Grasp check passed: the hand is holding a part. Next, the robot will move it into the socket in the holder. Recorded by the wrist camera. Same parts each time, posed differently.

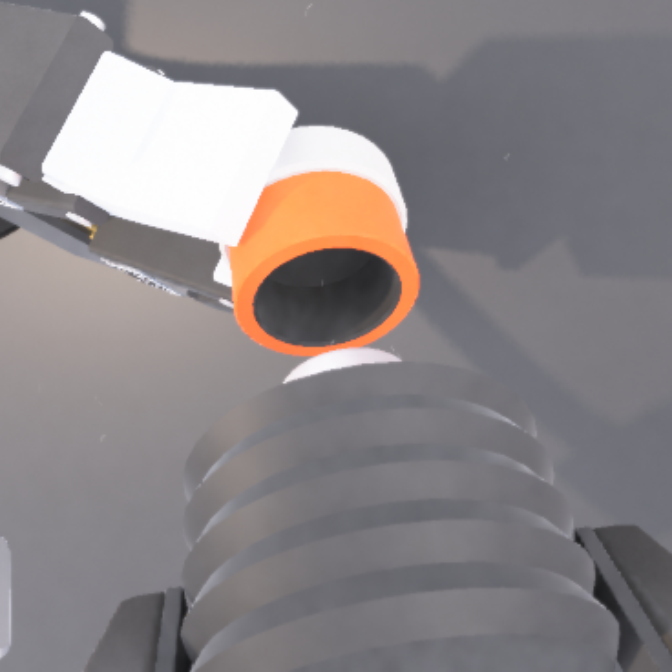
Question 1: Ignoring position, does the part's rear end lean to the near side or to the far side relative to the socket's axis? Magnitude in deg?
Near side, 2°
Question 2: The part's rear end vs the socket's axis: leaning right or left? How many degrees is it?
Left, 1°
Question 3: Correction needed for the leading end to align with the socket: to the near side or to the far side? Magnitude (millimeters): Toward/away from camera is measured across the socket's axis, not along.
Near side, 3.2 mm
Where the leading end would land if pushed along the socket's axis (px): (330, 313)
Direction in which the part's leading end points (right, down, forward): [-0.11, -0.67, 0.74]

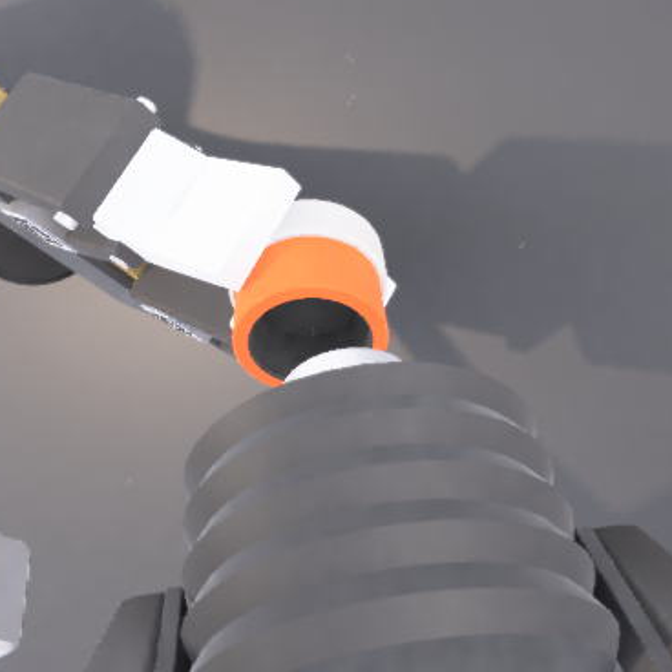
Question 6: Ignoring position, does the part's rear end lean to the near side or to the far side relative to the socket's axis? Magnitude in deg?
Far side, 4°
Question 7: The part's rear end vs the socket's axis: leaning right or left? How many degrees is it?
Right, 5°
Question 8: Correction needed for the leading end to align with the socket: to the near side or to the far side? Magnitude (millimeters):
Far side, 16.1 mm
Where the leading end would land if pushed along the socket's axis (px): (335, 275)
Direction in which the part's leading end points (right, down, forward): [-0.11, -0.67, 0.74]

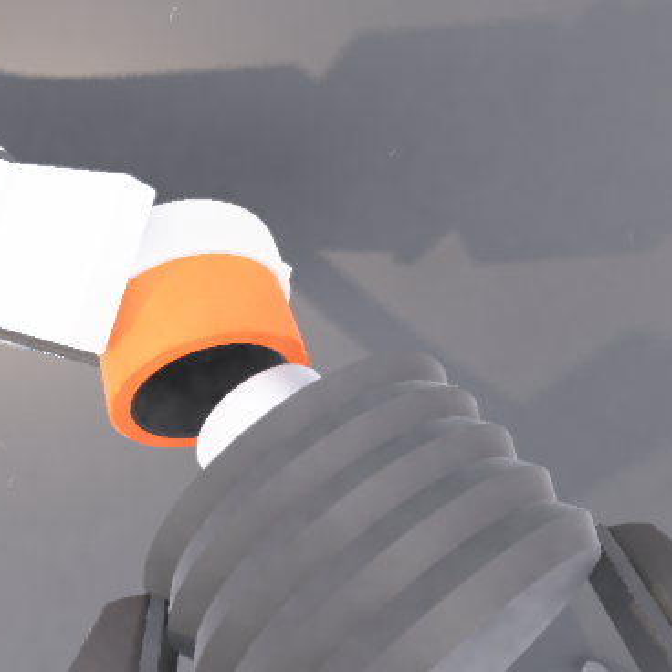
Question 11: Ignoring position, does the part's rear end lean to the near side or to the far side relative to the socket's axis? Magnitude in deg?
Near side, 3°
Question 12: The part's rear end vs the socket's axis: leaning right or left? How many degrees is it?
Right, 16°
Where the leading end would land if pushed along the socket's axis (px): (248, 382)
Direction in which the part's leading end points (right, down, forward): [-0.56, -0.56, 0.61]

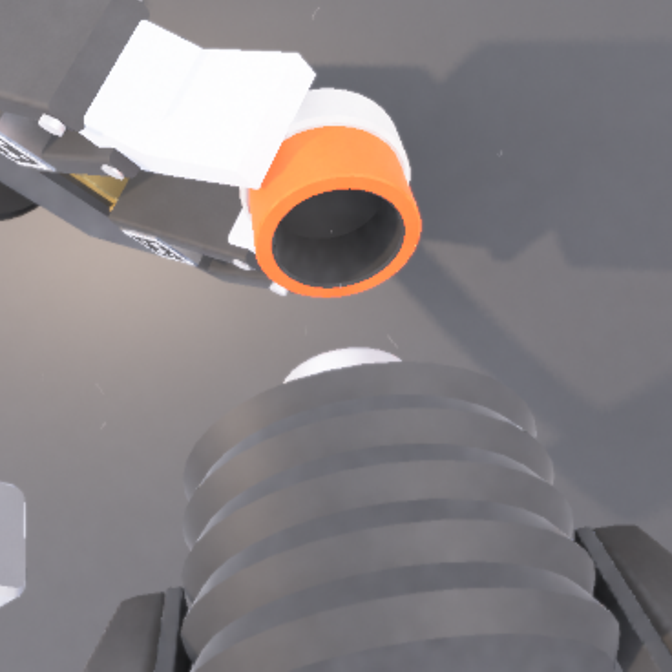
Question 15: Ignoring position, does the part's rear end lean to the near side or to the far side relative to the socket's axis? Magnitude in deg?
Near side, 1°
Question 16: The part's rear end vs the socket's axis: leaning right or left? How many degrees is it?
Left, 1°
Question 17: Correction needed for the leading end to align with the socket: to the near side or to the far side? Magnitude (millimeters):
Near side, 1.0 mm
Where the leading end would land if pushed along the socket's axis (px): (317, 250)
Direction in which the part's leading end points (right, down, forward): [-0.11, -0.67, 0.74]

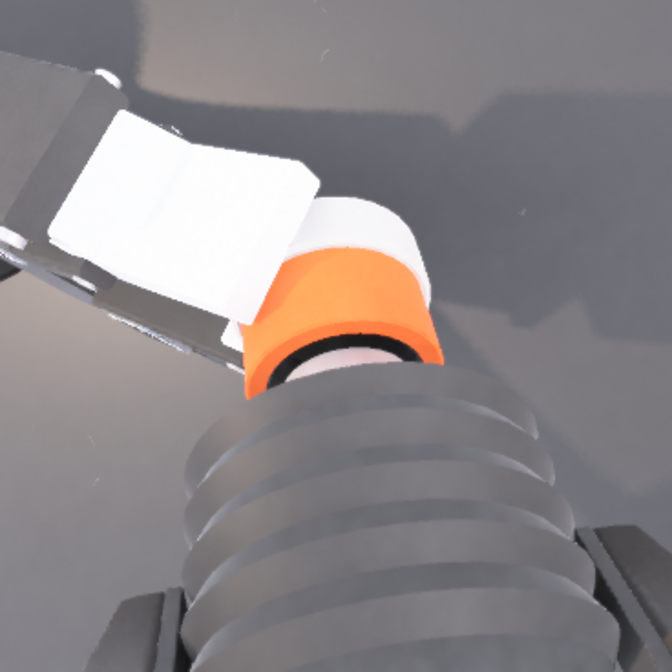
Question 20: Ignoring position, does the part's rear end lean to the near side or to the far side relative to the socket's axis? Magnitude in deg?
0°
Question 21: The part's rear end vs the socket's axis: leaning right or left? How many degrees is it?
0°
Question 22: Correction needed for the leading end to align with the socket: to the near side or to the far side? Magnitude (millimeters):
Far side, 0.3 mm
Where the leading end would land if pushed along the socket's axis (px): (346, 384)
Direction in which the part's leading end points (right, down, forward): [-0.10, -0.66, 0.74]

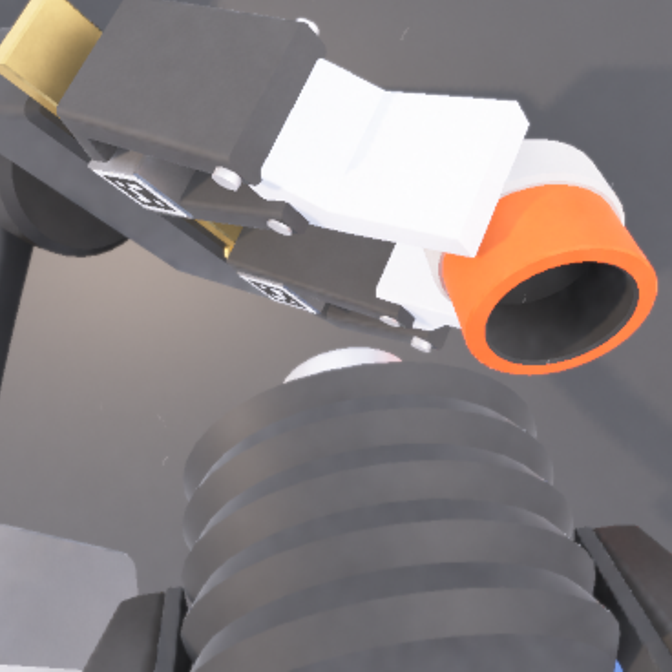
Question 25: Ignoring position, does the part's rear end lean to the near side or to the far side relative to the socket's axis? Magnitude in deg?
0°
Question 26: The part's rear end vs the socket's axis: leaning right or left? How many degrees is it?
0°
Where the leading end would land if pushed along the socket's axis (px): (339, 353)
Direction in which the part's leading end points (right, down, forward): [-0.11, -0.67, 0.74]

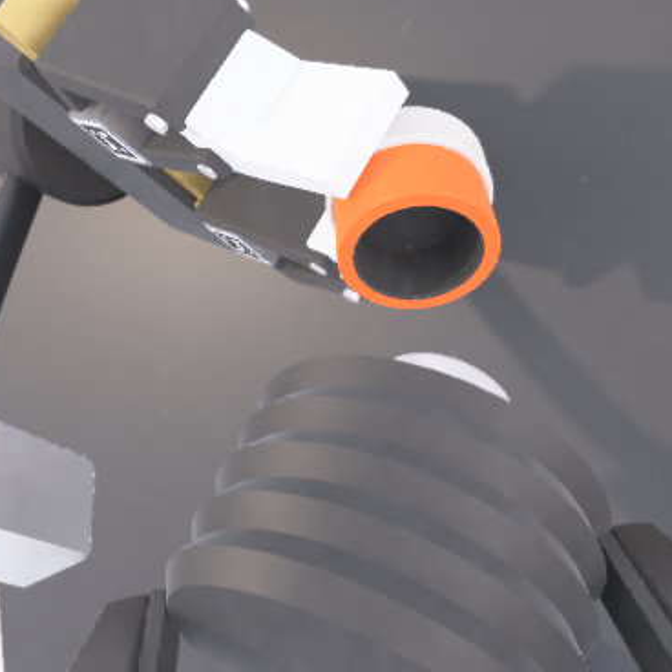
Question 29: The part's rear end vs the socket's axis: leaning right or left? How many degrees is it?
Left, 23°
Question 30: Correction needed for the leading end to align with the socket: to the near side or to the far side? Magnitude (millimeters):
Far side, 3.3 mm
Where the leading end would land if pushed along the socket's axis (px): (416, 242)
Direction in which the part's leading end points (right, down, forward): [0.40, -0.63, 0.67]

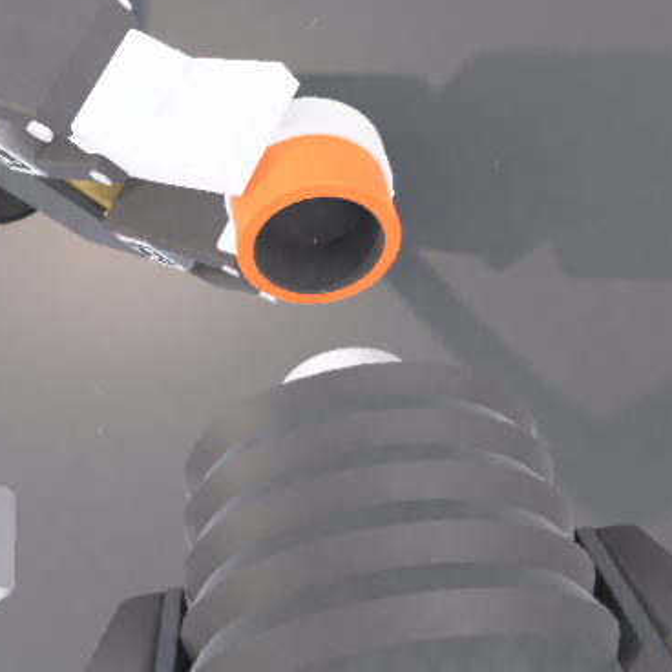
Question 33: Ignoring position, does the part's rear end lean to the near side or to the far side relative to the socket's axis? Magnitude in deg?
0°
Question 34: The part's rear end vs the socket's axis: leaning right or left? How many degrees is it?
0°
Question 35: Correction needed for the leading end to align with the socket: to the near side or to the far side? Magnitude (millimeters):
0.0 mm
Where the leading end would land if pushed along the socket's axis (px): (319, 248)
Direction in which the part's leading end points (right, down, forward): [-0.11, -0.67, 0.74]
